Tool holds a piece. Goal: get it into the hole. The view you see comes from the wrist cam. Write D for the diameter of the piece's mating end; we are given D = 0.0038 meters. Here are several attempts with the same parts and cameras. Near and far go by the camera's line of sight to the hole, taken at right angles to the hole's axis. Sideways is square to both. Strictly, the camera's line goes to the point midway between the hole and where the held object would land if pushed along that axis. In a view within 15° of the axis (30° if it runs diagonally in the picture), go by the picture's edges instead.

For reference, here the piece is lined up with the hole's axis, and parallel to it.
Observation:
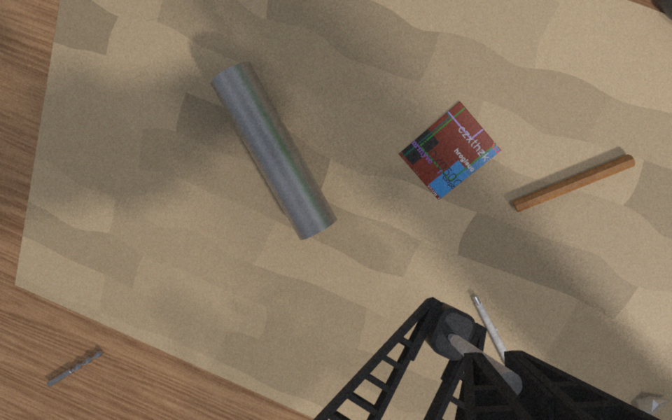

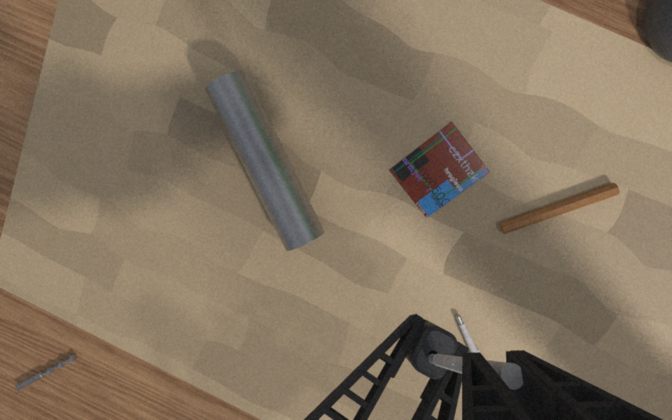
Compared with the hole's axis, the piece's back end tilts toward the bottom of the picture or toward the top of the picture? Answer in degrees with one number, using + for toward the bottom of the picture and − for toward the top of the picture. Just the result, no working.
-7

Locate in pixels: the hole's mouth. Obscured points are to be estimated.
(433, 355)

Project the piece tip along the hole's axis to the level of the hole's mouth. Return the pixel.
(432, 358)

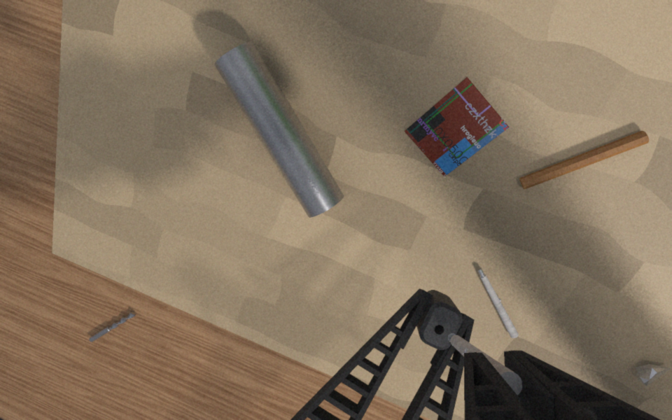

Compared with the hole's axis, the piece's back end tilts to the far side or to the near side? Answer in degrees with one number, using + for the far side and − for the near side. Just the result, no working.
-5

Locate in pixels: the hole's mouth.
(439, 329)

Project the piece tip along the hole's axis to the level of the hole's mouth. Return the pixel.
(447, 329)

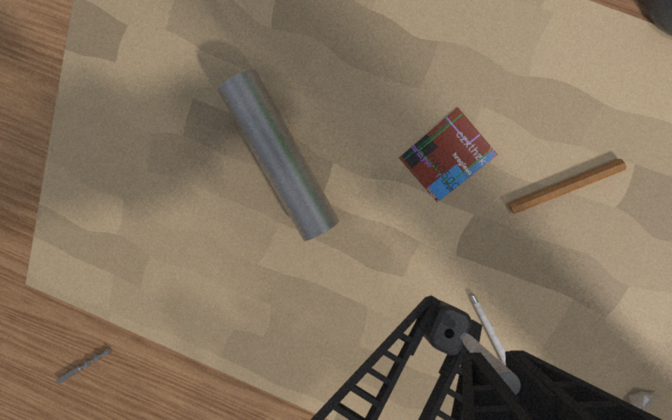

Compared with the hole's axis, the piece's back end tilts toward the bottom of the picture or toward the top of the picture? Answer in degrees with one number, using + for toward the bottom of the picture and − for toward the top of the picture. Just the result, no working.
0

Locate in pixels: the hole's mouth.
(449, 333)

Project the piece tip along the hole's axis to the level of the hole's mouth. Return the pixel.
(458, 332)

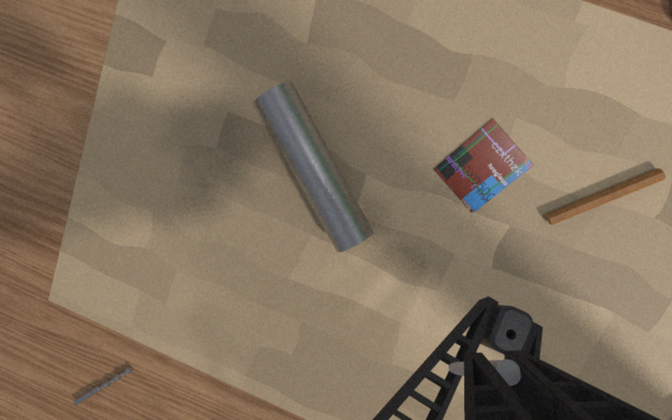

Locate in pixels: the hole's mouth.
(511, 334)

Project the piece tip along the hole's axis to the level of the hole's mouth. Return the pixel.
(449, 365)

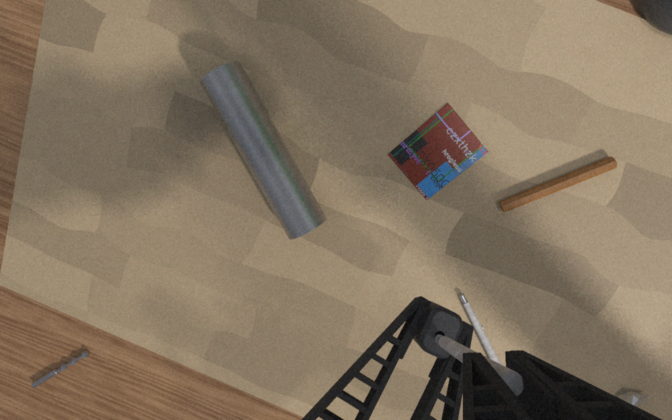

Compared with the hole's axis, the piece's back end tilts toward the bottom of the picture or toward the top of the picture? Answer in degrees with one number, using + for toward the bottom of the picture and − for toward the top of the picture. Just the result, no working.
-1

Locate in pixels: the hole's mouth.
(439, 336)

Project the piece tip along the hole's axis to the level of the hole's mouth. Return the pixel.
(437, 337)

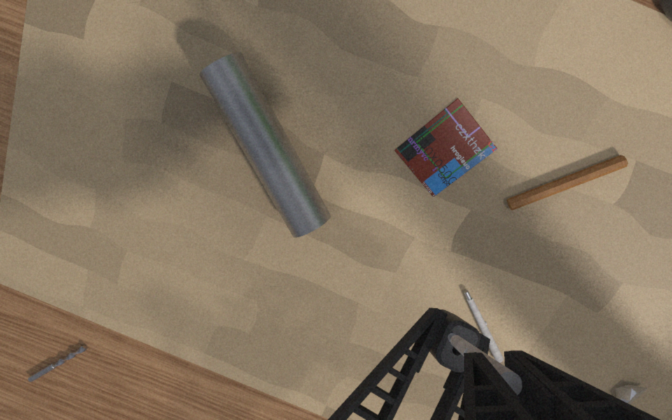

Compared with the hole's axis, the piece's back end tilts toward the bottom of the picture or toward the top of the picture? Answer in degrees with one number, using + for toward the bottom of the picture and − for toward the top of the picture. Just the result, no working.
-3

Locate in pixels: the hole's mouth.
(457, 350)

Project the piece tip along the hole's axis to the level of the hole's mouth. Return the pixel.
(451, 337)

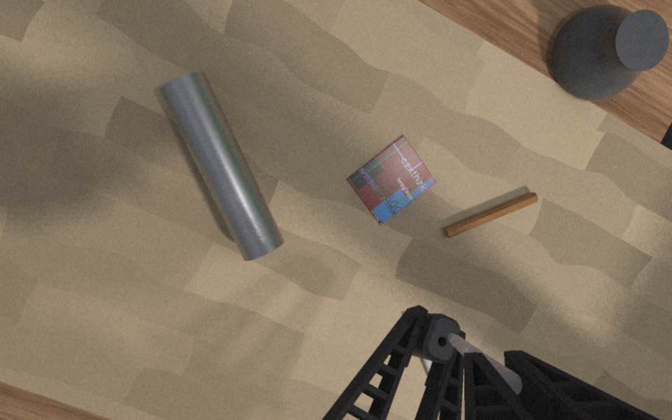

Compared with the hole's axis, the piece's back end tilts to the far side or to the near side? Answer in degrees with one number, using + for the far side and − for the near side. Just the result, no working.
-16

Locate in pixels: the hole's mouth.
(442, 341)

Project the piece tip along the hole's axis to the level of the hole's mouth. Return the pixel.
(438, 335)
